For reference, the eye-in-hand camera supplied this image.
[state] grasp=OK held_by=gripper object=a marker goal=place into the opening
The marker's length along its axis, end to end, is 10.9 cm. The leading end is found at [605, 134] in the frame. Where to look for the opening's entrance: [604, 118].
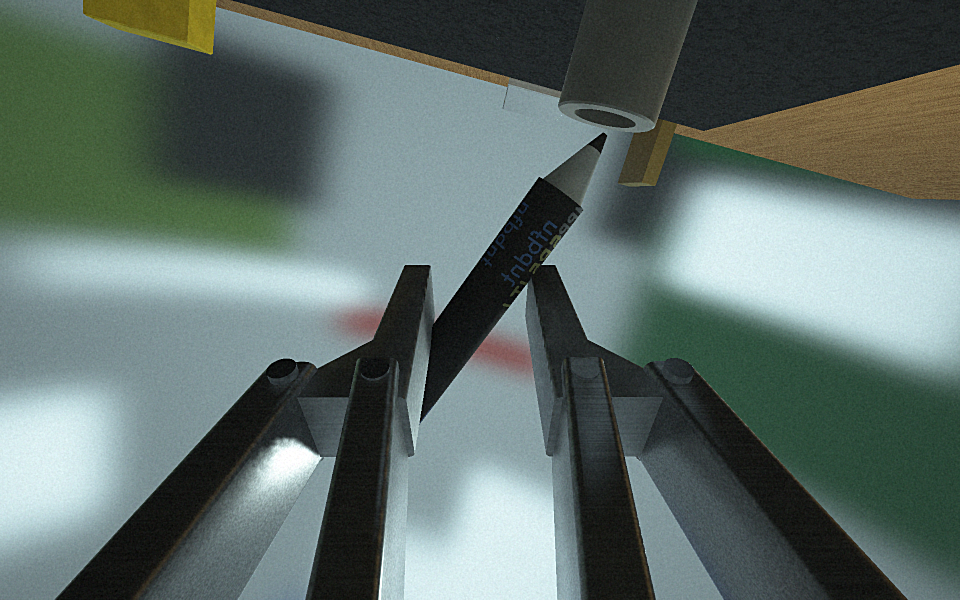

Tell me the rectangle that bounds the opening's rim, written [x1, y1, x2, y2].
[574, 108, 635, 127]
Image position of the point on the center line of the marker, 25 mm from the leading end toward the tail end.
[535, 228]
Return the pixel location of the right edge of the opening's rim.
[635, 125]
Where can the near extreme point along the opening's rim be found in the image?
[606, 111]
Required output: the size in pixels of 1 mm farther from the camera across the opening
1.0
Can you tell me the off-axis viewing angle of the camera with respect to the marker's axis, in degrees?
76.8
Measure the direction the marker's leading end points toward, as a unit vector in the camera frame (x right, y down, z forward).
[0.58, -0.78, -0.24]
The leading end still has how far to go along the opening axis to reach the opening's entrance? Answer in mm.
3 mm
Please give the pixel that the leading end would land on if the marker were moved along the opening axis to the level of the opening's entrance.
[609, 118]
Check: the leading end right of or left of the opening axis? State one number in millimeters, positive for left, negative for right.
-1
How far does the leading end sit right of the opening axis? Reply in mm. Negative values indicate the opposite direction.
1
